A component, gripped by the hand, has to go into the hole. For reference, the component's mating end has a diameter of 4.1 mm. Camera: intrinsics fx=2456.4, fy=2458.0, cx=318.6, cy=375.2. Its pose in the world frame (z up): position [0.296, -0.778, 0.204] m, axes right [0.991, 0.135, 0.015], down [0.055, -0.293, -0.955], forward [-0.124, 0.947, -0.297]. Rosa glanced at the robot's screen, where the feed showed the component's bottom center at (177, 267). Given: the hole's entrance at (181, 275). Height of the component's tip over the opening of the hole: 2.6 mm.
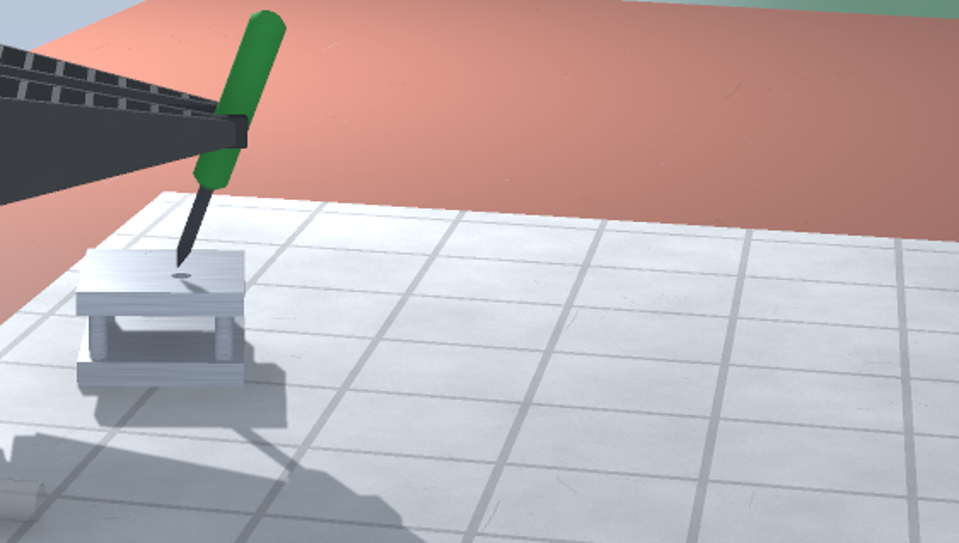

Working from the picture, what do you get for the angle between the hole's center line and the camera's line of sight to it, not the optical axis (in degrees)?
75°
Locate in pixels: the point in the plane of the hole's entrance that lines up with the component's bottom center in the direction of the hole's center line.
(177, 276)
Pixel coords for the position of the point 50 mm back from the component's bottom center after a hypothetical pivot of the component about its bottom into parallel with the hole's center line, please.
(177, 89)
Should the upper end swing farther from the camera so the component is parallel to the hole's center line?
Yes
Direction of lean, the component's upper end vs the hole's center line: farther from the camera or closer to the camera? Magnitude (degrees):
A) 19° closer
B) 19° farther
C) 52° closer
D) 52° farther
A
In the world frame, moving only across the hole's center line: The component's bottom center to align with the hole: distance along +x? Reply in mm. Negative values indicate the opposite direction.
0.9
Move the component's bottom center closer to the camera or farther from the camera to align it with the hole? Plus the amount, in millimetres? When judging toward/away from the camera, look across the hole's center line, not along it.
Farther, 0.5 mm
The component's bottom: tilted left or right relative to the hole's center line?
Left
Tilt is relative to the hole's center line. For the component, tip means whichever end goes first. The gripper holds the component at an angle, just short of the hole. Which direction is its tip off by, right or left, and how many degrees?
Left, 17 degrees
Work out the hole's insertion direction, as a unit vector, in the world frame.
[0.00, 0.00, -1.00]
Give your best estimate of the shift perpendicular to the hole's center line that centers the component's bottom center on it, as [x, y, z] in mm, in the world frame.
[0.9, 0.7, 0.0]
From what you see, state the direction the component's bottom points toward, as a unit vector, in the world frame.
[-0.35, 0.26, -0.90]
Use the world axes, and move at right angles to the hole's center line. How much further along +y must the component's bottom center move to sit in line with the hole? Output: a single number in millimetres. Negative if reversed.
0.7
